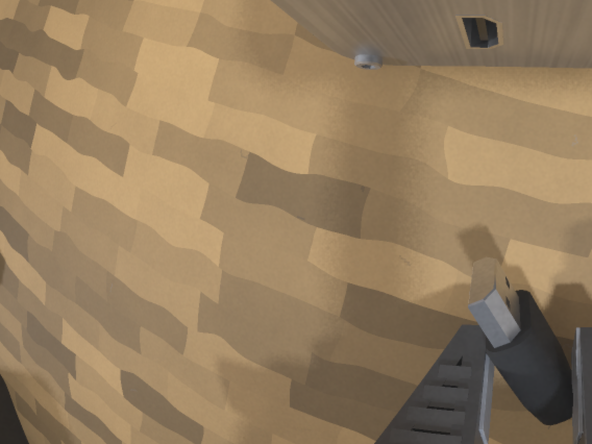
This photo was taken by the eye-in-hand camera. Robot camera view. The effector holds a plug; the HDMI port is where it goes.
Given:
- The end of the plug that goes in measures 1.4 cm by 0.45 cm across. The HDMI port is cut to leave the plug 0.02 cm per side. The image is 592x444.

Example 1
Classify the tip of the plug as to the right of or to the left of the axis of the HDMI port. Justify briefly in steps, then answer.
Tip at (482, 277), HDMI port at (482, 33)
Gap along the axis ≈ 38.0 mm
Pushed straight in, it lands at (488, 41)
Its miss has a component of 6.3 px to the right
Scale that way ≈ 6.22 px/mm
Offset = 6.3 / 6.22 = 1.0 mm
Answer: right

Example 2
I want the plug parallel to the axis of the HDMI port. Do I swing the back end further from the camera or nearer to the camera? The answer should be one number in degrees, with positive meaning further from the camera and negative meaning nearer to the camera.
-17

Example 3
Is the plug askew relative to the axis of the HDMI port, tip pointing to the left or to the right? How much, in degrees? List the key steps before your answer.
Tip at (482, 277)
20 mm back along its center line: (535, 362)
If it were straight, that would be at (481, 391)
The difference has a component of 55.6 px to the right
At about 5.95 px/mm, that's 55.6 / 5.95 = 9.3 mm
Its back end leans asin(9.3 / 20) = 28° that way, so its tip points to the left
Answer: left, 28 deg

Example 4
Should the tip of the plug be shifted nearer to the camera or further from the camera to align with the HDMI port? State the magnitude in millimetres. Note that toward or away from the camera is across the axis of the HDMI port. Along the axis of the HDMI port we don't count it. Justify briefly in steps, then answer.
Tip at (482, 277), HDMI port at (482, 33)
Gap along the axis ≈ 38.0 mm
Pushed straight in, it lands at (488, 41)
Its miss has a component of 7.0 px further from the camera
Scale that way ≈ 1.97 px/mm
Offset = 7.0 / 1.97 = 3.6 mm
Answer: nearer, 3.6 mm
